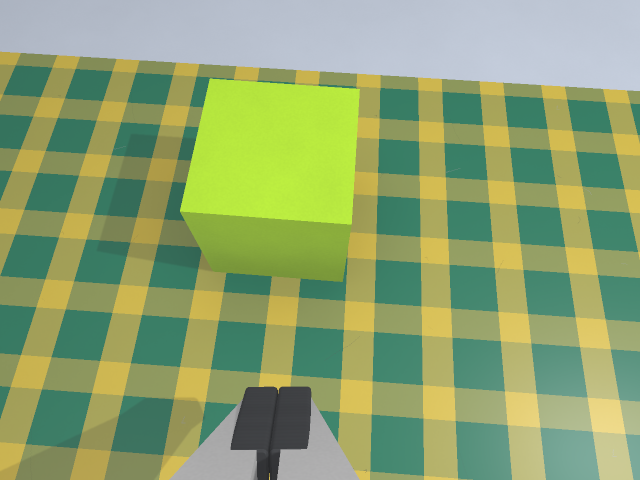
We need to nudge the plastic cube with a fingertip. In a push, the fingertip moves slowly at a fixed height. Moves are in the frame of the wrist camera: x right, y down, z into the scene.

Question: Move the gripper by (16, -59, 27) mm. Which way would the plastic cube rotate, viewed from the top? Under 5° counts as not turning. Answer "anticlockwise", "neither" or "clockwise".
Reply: anticlockwise
